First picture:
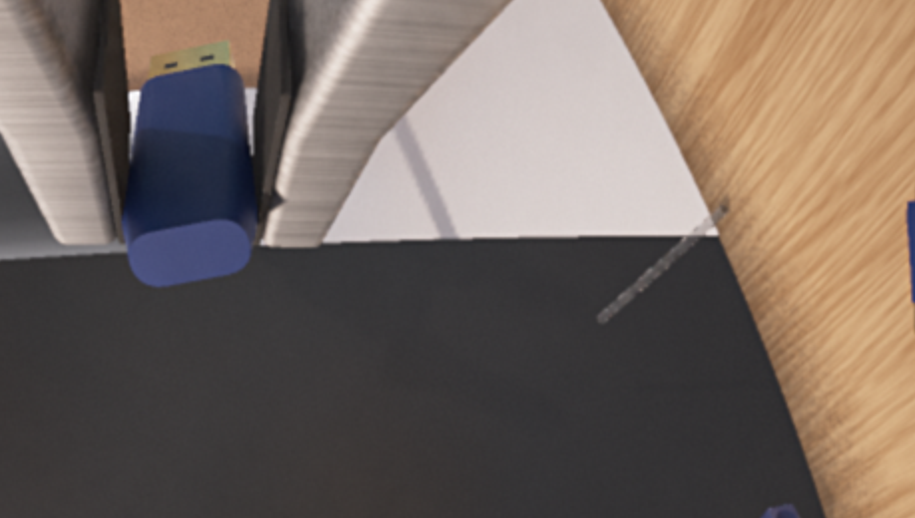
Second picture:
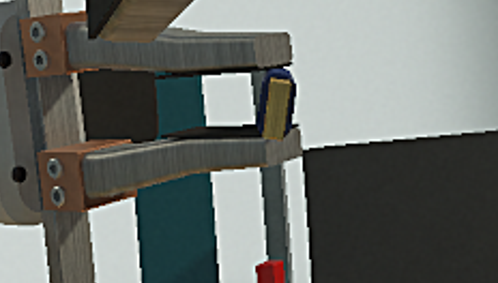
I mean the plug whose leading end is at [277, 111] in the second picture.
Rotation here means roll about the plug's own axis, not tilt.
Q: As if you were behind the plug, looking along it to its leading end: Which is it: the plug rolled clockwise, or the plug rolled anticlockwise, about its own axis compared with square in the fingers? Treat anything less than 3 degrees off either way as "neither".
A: anticlockwise

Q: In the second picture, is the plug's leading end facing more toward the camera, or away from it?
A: toward
